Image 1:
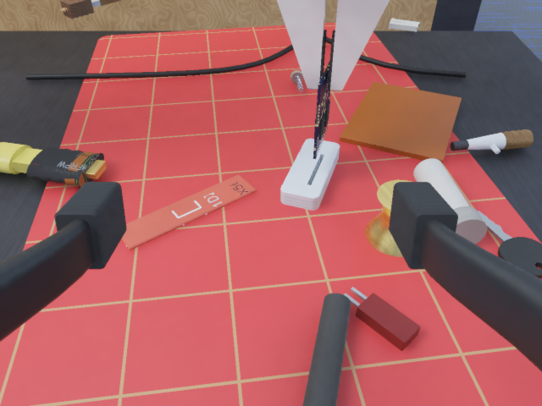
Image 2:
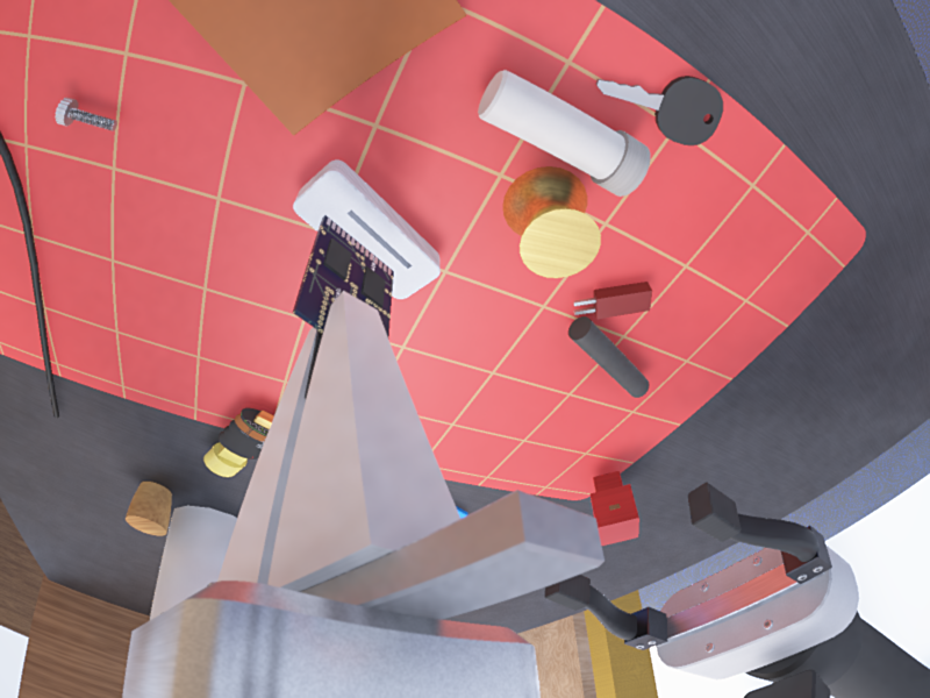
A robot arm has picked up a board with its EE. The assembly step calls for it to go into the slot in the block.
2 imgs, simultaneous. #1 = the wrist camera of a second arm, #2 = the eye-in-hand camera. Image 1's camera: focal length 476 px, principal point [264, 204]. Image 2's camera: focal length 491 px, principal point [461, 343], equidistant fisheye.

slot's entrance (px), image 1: [316, 169]
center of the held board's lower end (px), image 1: [320, 144]
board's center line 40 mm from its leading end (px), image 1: [325, 78]
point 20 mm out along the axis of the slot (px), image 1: [318, 139]
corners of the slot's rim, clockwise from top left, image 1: [320, 154], [324, 154], [310, 185], [306, 184]
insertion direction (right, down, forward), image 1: [0.01, 0.76, 0.65]
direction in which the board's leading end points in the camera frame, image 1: [0.01, 0.76, 0.65]
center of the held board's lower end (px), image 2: [359, 244]
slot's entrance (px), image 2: [380, 240]
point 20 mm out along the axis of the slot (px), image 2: [375, 276]
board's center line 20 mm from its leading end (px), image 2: [351, 284]
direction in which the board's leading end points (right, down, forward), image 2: [-0.05, -0.71, 0.70]
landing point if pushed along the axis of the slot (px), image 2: [363, 226]
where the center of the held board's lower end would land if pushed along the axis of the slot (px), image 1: [318, 160]

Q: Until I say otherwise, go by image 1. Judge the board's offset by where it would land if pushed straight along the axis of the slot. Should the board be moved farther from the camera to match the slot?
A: No

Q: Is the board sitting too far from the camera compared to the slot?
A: Yes

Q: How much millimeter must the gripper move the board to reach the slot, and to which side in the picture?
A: 1 mm to the left

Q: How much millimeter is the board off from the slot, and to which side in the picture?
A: 1 mm to the right

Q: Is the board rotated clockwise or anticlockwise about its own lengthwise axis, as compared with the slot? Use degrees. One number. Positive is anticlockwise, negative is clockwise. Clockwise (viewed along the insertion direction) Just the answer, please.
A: +2

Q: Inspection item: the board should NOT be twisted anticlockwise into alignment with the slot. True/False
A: True

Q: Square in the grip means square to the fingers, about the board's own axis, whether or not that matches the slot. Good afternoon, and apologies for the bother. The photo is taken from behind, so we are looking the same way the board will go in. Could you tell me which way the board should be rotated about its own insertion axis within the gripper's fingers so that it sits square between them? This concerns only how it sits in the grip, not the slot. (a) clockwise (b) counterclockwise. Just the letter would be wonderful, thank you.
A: b

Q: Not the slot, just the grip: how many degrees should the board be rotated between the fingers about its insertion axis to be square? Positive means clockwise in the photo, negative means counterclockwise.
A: -8°
